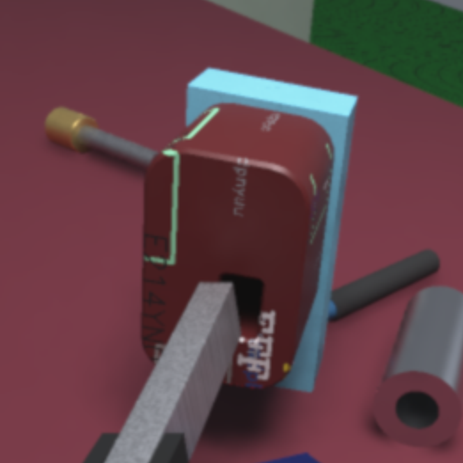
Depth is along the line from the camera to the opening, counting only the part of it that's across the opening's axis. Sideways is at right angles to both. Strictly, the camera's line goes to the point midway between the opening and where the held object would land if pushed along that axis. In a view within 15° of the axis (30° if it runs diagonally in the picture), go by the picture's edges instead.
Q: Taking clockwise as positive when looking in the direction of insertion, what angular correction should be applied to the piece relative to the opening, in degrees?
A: 10.9°

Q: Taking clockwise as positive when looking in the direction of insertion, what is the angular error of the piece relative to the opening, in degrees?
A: -10.9°

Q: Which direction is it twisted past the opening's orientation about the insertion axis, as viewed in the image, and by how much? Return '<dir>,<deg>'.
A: counterclockwise,10.9

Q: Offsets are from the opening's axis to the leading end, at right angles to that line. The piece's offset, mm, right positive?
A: -3.6 mm

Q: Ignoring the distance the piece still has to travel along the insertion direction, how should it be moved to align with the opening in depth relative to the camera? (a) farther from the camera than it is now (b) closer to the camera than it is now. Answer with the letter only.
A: a

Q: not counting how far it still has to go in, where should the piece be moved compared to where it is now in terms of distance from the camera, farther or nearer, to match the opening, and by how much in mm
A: farther, 2.0 mm

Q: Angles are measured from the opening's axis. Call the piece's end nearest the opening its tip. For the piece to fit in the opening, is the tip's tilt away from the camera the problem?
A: No

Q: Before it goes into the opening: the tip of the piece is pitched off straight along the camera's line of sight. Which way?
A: Toward the lens
